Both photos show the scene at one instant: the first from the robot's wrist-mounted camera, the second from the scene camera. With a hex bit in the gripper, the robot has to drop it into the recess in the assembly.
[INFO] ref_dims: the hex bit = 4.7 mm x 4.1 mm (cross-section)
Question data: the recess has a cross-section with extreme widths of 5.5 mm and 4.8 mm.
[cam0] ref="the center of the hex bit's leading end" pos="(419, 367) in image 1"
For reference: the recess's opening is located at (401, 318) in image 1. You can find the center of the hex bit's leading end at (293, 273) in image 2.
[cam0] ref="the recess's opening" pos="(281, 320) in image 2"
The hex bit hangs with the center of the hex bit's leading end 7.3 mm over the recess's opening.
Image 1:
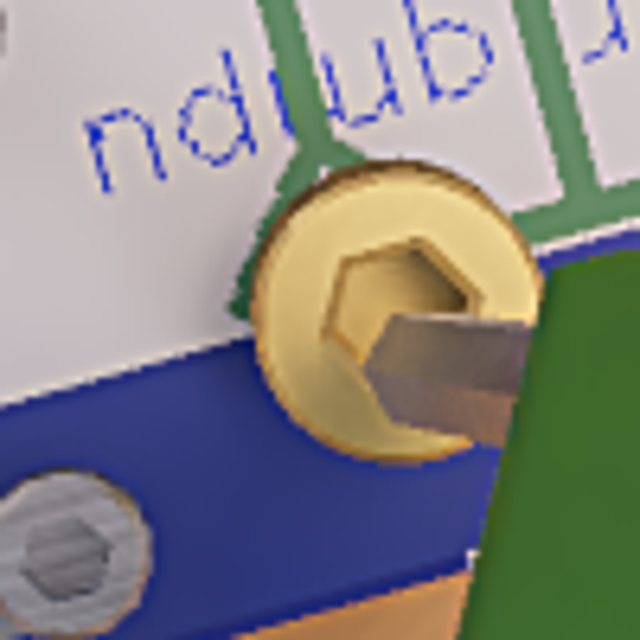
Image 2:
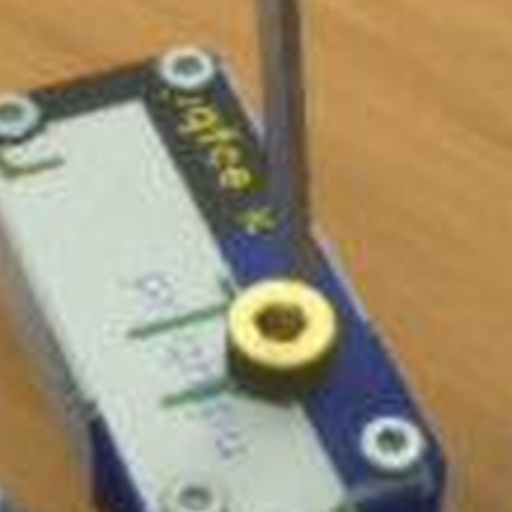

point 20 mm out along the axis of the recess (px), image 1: (432, 385)
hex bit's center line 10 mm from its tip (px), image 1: (495, 380)
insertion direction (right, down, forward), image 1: [-0.07, -0.06, 1.00]
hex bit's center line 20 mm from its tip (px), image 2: (283, 114)
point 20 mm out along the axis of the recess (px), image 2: (291, 193)
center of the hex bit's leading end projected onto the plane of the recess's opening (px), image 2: (290, 318)
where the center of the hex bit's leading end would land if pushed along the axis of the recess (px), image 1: (408, 344)
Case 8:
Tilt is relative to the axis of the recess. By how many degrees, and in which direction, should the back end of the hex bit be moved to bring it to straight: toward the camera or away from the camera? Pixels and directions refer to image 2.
11°, toward the camera
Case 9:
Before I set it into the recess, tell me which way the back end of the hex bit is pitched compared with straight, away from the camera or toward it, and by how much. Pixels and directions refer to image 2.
Away from the camera by 11°
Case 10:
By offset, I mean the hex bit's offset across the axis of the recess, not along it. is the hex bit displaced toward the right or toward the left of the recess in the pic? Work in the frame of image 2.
toward the right
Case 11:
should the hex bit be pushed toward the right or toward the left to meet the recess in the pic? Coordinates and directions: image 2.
toward the left
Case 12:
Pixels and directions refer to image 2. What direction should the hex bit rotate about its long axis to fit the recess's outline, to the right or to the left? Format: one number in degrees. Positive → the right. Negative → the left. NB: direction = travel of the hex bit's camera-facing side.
16
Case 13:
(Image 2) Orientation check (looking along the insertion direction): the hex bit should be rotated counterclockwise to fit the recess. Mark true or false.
True
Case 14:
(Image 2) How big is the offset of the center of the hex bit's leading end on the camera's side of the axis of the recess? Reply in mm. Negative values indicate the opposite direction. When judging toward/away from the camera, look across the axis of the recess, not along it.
-0.5
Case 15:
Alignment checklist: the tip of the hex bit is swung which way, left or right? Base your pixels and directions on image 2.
right
